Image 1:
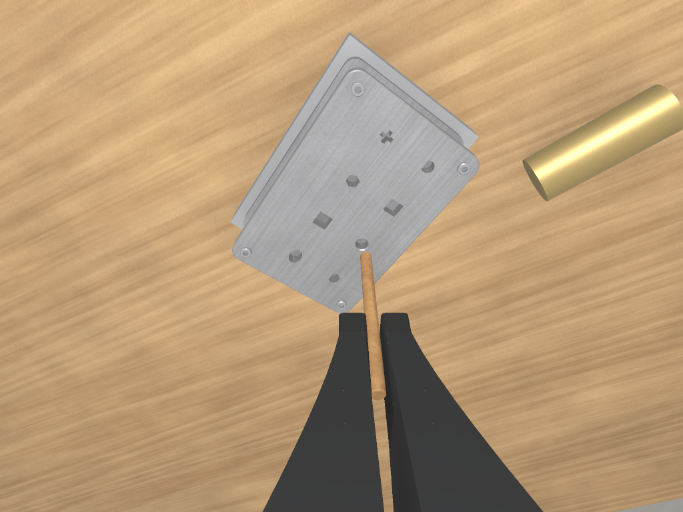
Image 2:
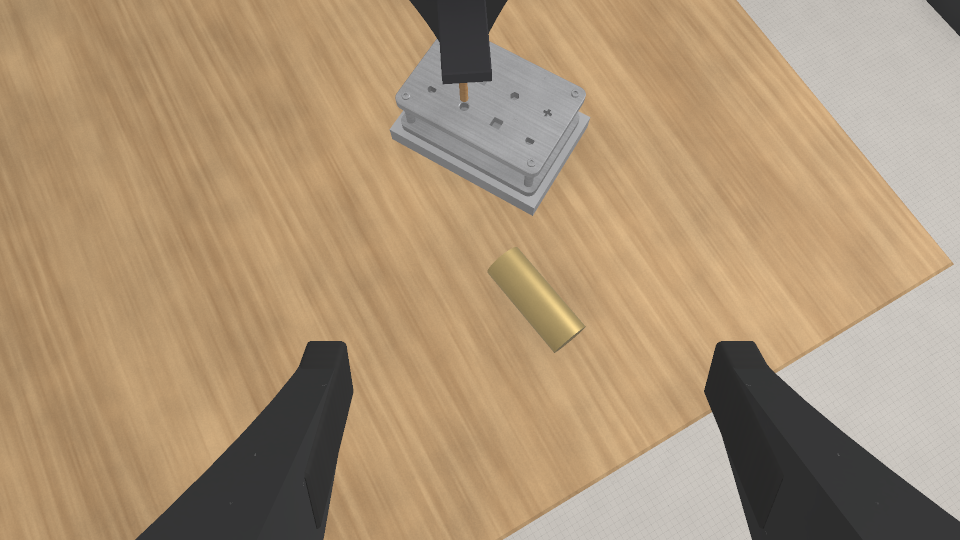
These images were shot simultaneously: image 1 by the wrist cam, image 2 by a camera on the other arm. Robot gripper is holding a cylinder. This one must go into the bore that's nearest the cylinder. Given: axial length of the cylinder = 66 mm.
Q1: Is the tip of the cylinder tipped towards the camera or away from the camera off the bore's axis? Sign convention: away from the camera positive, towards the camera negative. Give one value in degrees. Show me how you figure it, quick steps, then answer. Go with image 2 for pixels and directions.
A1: Tip at (464, 98)
10 mm back along its center line: (463, 87)
If it were straight, that would be at (463, 87)
The difference has a component of 0.0 px away from the camera
At about 1.74 px/mm, that's 0.0 / 1.74 = 0.0 mm
Its back end leans asin(0.0 / 10) = 0° that way
Answer: 0
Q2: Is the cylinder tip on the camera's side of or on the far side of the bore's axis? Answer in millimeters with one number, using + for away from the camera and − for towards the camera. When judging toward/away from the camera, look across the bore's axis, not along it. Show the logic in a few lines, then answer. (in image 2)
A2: Image 2: tip at (464, 98), bore at (464, 106)
Image 1: tip at (365, 255), bore at (361, 244)
Let g be the gap along the axis, d the offset away from image 2's camera, and s the offset to the right in image 2
s ≈ 0.3 mm
In image 2 it looks 3.7 mm out along the axis: 0.52 g + 0.85 d = 3.7
In image 1 it looks 1.1 mm across the axis (right is positive): -0.99 d + 0.1 s = 1.1
Solving: g = 8.9 mm, d = -1.1 mm
Answer: -1.1
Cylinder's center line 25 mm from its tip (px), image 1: (369, 296)
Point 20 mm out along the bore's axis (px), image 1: (364, 273)
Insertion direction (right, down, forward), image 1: [0.00, -0.54, 0.84]
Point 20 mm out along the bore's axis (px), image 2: (462, 84)
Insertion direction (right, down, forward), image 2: [0.00, 0.30, 0.95]
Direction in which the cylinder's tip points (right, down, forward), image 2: [0.00, 0.30, 0.95]
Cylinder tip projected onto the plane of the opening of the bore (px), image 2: (464, 107)
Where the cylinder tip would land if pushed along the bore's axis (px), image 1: (364, 244)
